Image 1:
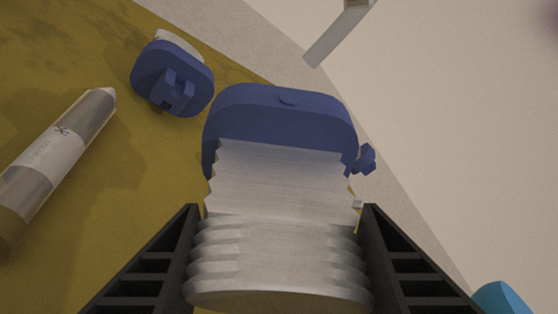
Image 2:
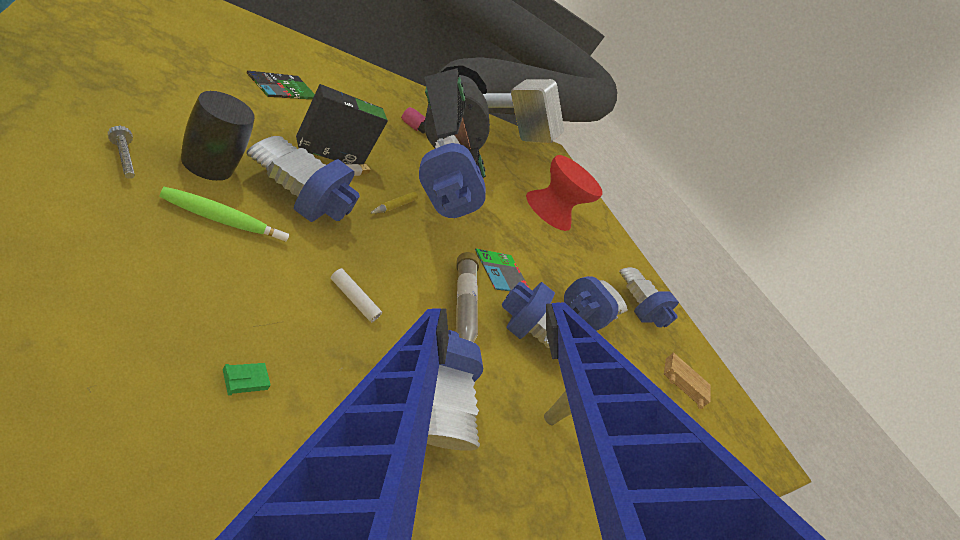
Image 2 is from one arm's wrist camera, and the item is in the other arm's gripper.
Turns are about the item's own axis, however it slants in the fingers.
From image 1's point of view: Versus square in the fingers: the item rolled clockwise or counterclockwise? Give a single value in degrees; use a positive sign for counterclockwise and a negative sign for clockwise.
-9
